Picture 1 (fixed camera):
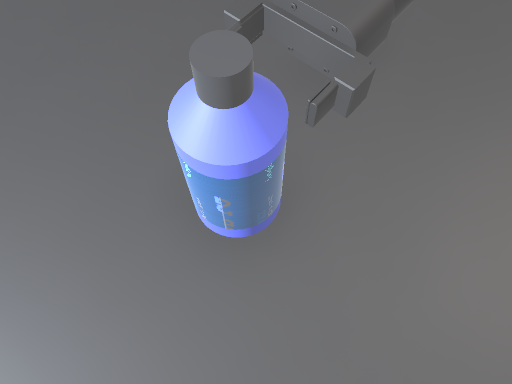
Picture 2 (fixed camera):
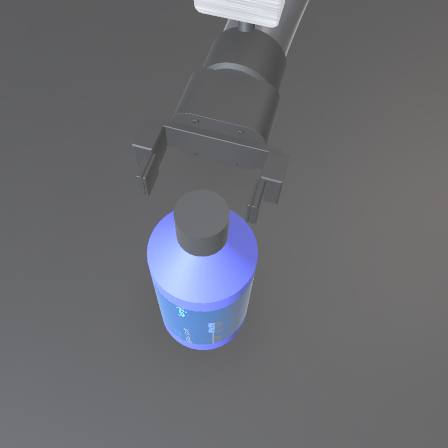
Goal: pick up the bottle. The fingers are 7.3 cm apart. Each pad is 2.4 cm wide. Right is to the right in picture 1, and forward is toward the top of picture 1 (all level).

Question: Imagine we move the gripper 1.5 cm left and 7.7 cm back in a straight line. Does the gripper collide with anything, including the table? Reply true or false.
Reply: true
